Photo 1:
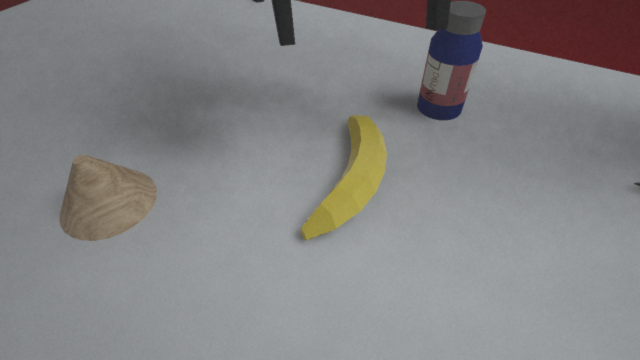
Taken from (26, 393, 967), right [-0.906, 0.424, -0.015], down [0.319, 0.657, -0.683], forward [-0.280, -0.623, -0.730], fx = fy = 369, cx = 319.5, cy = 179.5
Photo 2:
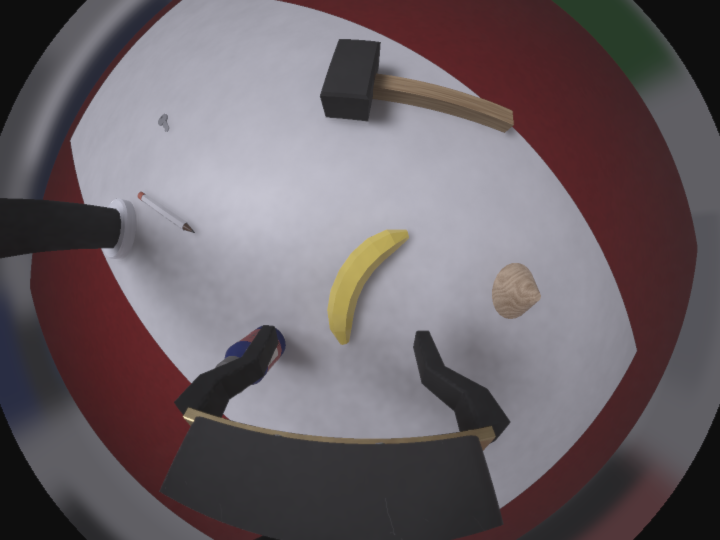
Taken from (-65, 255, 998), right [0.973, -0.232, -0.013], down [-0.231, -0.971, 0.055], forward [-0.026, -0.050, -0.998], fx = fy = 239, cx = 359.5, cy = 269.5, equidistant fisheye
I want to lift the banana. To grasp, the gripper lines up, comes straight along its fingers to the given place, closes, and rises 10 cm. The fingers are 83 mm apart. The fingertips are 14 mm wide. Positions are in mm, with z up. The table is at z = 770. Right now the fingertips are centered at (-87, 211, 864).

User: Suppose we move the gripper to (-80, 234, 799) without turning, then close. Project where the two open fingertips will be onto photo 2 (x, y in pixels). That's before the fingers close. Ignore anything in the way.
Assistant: (302, 284) and (400, 286)

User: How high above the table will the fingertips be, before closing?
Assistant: 29 mm

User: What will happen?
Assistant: The fingers miss it, and close on air.

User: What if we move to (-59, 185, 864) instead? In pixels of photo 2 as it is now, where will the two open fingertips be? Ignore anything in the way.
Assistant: (330, 365) and (461, 363)

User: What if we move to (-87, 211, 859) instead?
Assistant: (279, 332) and (412, 337)
